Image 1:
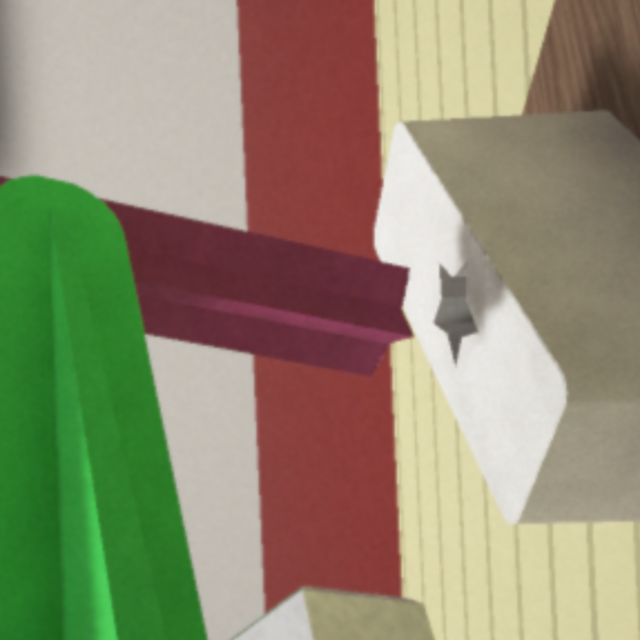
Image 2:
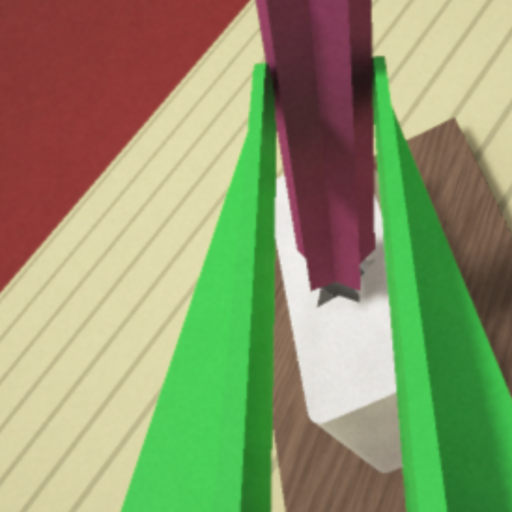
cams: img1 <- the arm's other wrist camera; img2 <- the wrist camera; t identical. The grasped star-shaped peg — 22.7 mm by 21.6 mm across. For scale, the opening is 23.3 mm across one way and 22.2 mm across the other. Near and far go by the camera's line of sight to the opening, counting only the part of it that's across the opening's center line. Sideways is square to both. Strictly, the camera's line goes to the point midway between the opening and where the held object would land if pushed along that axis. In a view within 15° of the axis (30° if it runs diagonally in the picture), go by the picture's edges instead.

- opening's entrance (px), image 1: (453, 309)
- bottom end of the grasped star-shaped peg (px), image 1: (384, 317)
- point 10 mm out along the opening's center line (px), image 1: (404, 311)
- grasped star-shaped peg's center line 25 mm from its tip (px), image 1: (273, 294)
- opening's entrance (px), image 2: (340, 276)
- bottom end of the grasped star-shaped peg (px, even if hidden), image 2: (336, 263)
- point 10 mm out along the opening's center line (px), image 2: (326, 260)
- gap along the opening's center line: 17 mm
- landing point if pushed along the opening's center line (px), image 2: (359, 289)
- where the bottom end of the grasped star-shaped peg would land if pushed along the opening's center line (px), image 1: (472, 314)
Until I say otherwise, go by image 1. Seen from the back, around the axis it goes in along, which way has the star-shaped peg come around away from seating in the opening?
Counterclockwise
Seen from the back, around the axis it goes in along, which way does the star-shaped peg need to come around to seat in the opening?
Clockwise
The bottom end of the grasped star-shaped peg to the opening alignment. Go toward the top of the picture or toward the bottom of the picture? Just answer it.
up
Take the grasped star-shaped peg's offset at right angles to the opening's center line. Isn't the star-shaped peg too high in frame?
No
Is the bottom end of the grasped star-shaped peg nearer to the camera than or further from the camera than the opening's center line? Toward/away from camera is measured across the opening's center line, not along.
nearer
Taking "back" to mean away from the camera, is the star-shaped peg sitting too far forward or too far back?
too far forward
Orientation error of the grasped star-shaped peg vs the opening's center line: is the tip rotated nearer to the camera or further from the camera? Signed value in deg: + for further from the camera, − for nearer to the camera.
+19
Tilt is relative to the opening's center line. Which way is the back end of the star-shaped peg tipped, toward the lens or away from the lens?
Toward the lens
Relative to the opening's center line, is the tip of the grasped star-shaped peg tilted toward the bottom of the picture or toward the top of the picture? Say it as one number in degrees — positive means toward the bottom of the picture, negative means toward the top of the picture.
+12
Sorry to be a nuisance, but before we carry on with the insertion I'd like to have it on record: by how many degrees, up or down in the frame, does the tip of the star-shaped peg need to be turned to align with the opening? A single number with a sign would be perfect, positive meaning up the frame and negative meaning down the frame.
+12°
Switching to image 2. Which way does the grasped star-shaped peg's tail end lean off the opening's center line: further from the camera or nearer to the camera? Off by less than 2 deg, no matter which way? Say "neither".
nearer
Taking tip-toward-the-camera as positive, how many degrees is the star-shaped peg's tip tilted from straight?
-14 degrees
